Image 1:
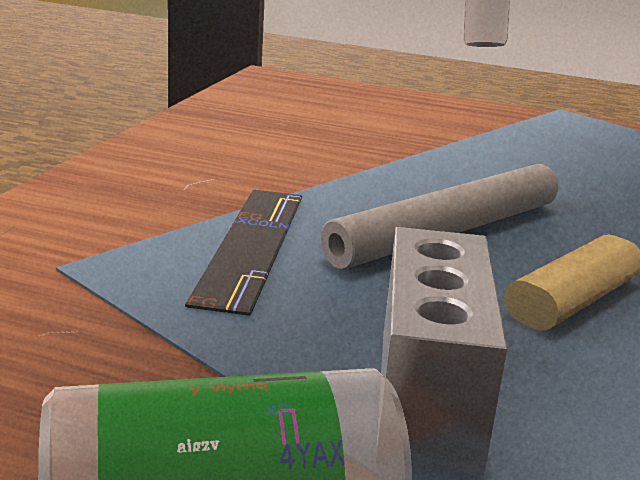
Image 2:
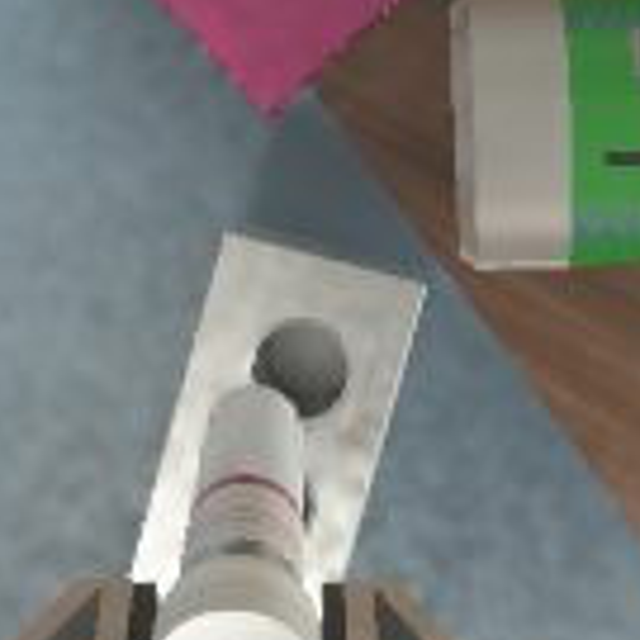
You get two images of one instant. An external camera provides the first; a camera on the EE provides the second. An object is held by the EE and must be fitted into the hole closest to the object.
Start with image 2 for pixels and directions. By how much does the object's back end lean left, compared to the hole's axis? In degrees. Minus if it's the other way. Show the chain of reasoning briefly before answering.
Tip at (252, 429)
50 mm back along its center line: (241, 577)
If it were straight, that would be at (195, 511)
The difference has a component of 45.6 px right
At about 14.33 px/mm, that's 45.6 / 14.33 = 3.2 mm
Its back end leans asin(3.2 / 50) = 4° that way, so its tip points left
Answer: -4
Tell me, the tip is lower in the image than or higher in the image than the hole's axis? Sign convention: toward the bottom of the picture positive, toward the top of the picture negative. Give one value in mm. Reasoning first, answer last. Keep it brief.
Tip at (252, 429), hole at (299, 372)
Gap along the axis ≈ 61.3 mm
Pushed straight in, it lands at (293, 371)
Its miss has a component of 0.8 px toward the top of the picture
Scale that way ≈ 8.33 px/mm
Offset = 0.8 / 8.33 = 0.1 mm
Answer: -0.1
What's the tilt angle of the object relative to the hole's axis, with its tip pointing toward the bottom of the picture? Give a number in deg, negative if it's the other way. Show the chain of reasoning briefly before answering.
Tip at (252, 429)
50 mm back along its center line: (241, 577)
If it were straight, that would be at (195, 511)
The difference has a component of 66.7 px toward the bottom of the picture
At about 14.15 px/mm, that's 66.7 / 14.15 = 4.7 mm
Its back end leans asin(4.7 / 50) = 5° that way, so its tip points toward the top of the picture
Answer: -5
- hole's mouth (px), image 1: (443, 309)
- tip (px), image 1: (485, 44)
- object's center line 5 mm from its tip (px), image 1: (486, 19)
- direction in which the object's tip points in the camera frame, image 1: [0.01, 0.94, 0.34]
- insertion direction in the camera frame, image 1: [-0.07, 0.91, 0.41]
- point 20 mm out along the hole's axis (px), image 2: (288, 388)
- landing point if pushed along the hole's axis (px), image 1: (446, 310)
